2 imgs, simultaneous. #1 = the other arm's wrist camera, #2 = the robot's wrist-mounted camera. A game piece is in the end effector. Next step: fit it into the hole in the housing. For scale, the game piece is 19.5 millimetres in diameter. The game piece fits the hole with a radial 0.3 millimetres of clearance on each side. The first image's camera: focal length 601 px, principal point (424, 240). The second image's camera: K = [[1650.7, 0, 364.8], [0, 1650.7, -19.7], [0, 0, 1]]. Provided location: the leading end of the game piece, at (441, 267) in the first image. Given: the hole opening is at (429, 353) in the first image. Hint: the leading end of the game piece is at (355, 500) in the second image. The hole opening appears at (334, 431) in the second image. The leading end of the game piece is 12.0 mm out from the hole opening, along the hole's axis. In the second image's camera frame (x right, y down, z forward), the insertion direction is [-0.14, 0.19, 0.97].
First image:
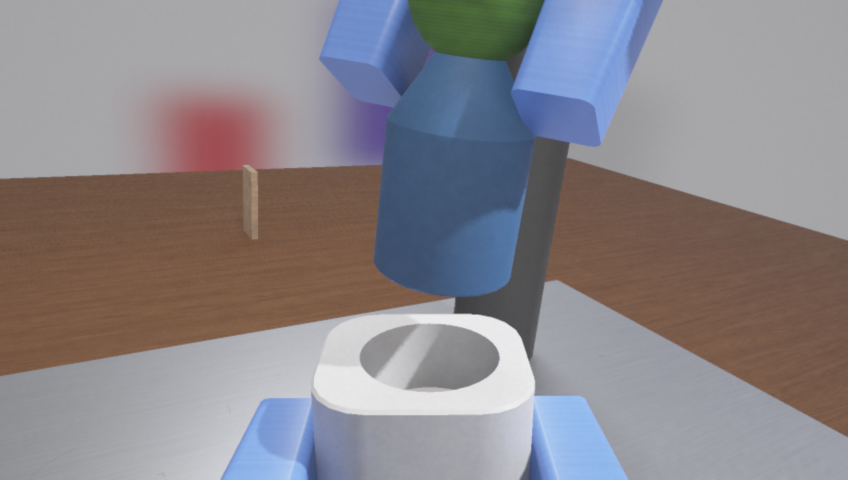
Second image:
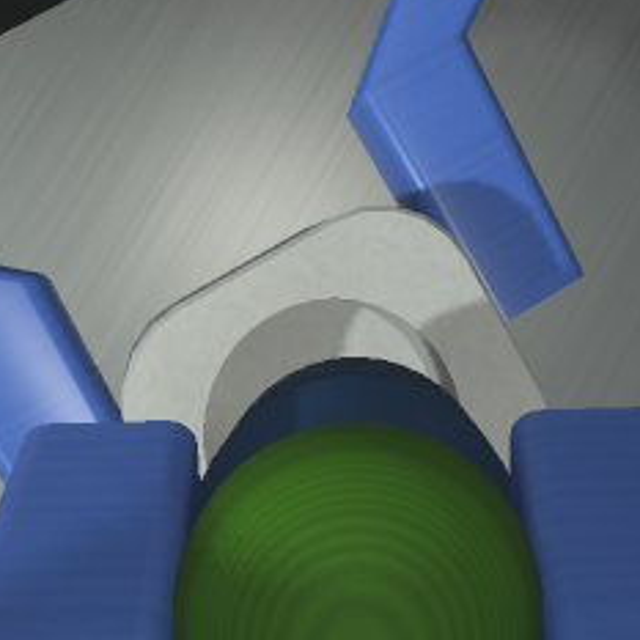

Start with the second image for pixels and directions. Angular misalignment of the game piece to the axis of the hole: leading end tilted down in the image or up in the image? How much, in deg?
1° up
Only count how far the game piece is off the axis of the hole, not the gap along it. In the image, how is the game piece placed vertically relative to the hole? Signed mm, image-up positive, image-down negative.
-4 mm
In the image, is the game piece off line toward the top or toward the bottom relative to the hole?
Toward the bottom
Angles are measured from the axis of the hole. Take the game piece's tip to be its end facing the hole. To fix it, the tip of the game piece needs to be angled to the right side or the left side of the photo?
It needs to be angled to the left side.
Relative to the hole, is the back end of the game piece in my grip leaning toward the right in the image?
No
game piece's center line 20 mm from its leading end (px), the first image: (460, 128)
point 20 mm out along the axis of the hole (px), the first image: (429, 220)
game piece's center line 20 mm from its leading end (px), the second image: (356, 550)
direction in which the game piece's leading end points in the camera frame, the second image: [-0.01, 0.17, 0.99]
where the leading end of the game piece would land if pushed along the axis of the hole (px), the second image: (335, 481)
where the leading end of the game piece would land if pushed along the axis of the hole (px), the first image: (441, 343)
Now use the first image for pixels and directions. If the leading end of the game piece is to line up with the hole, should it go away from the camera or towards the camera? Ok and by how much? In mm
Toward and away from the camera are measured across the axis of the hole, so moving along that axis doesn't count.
3 mm towards
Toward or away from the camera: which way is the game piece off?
Away from the camera
